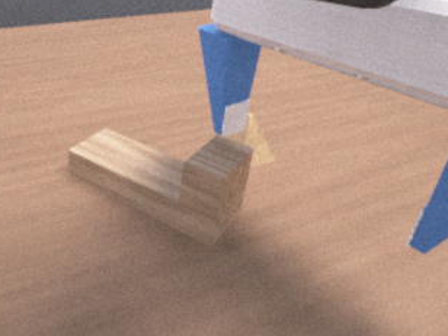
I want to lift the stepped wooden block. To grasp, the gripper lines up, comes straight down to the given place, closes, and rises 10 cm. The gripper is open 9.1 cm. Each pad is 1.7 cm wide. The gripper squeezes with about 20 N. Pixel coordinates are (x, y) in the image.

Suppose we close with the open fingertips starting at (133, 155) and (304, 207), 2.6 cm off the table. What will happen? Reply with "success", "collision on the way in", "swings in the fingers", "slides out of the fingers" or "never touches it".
success
